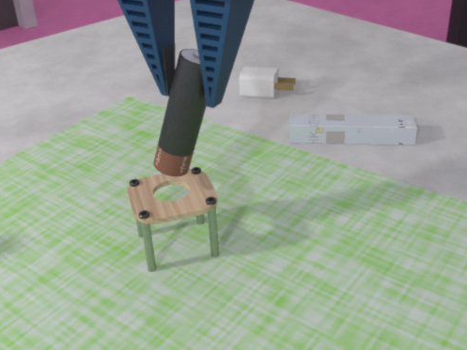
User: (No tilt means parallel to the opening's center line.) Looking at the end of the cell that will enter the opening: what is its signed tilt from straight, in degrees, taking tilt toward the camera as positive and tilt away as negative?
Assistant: -2.7°

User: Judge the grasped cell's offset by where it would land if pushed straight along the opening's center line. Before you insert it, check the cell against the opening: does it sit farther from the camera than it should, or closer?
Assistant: Farther

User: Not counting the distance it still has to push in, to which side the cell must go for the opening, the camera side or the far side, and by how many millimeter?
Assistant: To the camera side, 3.4 mm.

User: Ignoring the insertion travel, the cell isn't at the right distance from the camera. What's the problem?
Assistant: It's too far from the camera.

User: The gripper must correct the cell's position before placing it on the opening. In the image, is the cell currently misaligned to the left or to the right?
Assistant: To the right

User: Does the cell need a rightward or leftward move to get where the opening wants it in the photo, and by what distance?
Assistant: Leftward, 1.4 mm

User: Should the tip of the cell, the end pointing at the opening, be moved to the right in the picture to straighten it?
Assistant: Yes

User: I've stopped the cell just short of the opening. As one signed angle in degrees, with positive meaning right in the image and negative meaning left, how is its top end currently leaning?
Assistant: 17.4°

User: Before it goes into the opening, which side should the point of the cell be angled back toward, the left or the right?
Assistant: It should be angled back toward the right.
